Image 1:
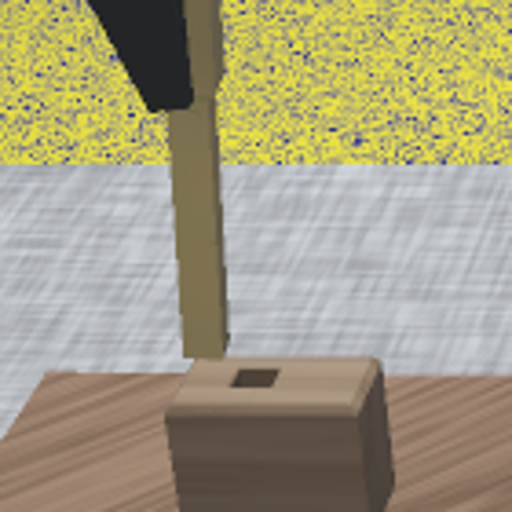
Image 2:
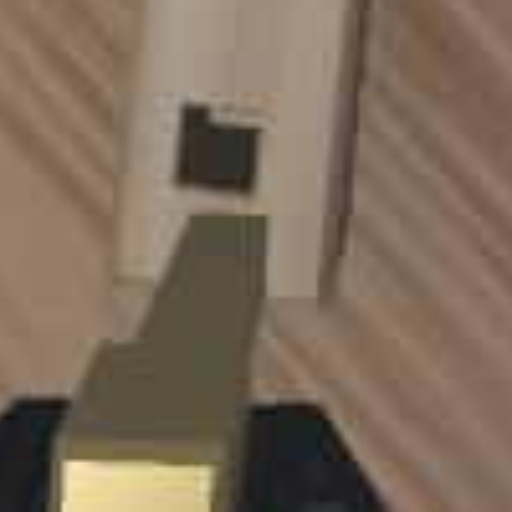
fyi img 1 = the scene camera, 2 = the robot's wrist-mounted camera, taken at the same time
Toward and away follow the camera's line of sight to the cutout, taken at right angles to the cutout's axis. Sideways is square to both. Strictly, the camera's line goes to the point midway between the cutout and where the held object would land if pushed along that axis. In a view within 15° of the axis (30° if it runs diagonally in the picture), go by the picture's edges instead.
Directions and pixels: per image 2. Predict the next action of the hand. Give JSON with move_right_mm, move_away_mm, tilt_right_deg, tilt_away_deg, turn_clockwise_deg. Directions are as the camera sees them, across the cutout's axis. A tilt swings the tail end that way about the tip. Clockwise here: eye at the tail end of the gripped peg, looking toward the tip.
{"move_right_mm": -5.4, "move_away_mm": -6.8, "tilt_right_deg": -1, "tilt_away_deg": 6, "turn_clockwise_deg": 4}

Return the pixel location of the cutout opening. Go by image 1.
[254, 377]

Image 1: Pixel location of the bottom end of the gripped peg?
[206, 349]

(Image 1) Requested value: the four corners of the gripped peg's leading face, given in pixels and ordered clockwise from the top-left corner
[190, 338], [229, 340], [223, 360], [183, 357]

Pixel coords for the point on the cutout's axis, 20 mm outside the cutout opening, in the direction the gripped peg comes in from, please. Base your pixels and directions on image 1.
[241, 283]

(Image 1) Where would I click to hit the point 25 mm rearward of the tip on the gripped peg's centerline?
[199, 232]

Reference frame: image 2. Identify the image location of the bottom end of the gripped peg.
[227, 255]

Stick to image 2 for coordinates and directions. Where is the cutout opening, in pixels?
[218, 150]

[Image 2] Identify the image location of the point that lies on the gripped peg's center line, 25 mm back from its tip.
[207, 319]

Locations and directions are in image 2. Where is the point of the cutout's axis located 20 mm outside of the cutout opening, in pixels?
[190, 206]

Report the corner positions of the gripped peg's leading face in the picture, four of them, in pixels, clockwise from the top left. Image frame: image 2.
[191, 212], [268, 215], [264, 298], [186, 295]

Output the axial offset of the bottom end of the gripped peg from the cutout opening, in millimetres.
7.3

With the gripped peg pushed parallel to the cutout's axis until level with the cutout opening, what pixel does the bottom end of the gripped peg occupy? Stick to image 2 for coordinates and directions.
[236, 232]

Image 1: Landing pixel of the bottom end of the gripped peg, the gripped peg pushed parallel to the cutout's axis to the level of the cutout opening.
[211, 383]
